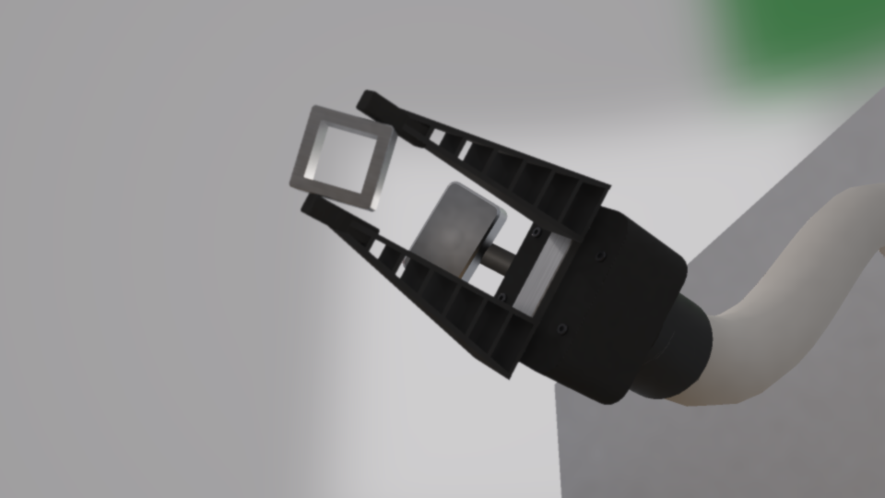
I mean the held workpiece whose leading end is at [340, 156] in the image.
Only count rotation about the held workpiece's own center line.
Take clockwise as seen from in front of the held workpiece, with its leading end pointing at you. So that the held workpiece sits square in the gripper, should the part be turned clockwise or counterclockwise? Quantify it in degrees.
Clockwise, 11°
